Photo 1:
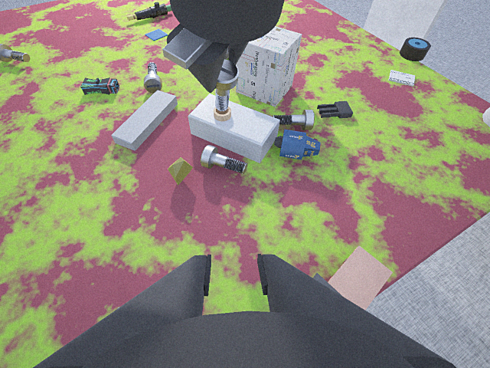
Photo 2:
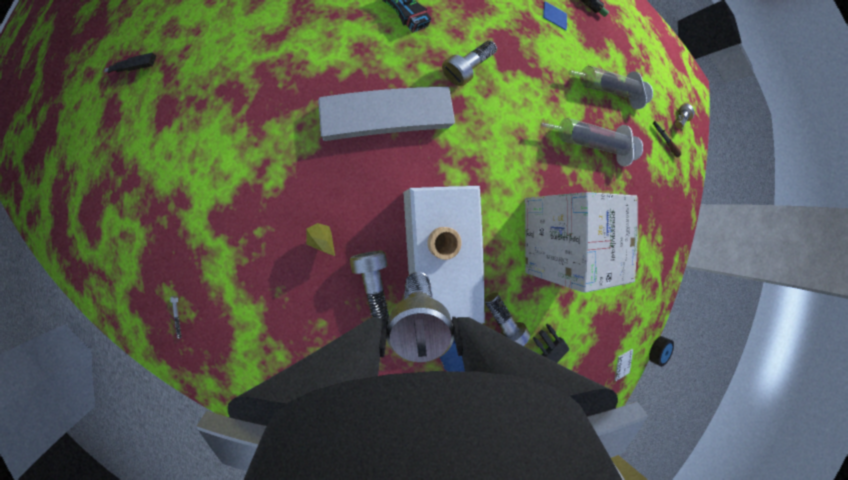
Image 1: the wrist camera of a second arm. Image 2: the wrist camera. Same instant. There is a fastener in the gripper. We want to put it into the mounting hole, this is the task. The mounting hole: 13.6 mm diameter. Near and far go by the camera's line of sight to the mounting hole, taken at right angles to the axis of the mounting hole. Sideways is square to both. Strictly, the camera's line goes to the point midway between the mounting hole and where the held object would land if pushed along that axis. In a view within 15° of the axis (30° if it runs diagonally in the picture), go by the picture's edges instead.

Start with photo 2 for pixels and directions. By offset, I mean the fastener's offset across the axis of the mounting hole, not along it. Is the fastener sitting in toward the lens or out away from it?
in

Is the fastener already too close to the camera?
Yes

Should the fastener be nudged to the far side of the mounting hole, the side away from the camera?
Yes

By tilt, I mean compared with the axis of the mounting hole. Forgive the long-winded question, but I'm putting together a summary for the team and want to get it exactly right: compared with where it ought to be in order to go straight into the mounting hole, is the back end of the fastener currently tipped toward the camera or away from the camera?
Toward

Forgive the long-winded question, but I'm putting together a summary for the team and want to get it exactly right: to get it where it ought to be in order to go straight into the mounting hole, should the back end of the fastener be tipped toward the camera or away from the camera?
Away

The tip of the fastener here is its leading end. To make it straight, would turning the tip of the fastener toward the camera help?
Yes

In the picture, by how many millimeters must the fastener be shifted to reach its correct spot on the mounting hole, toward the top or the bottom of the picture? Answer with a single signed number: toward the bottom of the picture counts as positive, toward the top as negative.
-24.7 mm

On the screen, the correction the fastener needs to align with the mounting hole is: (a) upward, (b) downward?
(a) upward

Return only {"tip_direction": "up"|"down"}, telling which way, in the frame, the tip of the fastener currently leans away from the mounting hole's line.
{"tip_direction": "up"}
